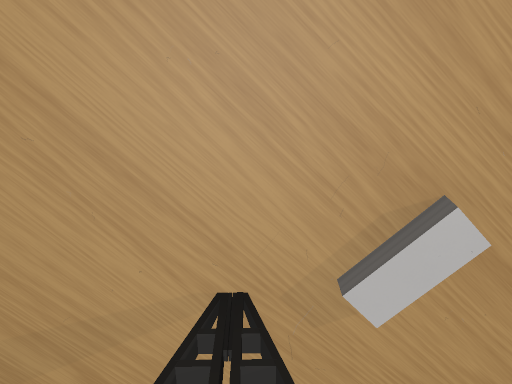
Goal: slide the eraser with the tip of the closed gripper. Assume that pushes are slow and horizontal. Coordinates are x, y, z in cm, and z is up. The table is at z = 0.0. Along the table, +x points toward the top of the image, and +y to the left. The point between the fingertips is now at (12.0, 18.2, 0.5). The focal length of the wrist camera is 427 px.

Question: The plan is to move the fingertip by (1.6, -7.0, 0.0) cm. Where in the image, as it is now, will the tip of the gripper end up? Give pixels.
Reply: (403, 264)

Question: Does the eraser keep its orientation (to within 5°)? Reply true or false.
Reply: false

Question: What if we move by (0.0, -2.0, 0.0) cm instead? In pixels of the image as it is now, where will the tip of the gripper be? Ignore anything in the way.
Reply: (279, 297)

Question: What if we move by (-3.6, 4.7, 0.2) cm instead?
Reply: (130, 367)
